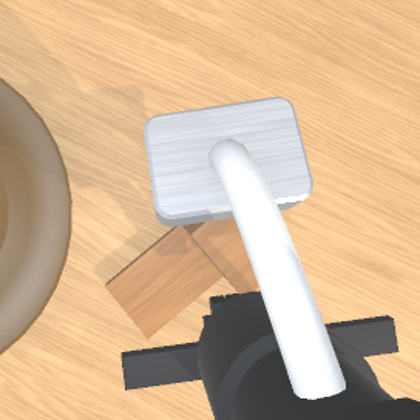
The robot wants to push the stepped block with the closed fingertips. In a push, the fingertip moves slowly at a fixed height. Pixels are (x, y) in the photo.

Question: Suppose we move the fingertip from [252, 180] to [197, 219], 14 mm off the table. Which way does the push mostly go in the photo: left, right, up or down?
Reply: left

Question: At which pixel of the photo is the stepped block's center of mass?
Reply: [212, 249]

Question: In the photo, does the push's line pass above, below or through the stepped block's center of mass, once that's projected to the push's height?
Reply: Above it

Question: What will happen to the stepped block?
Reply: It slides, and turns counterclockwise by about 45° (seen from above).
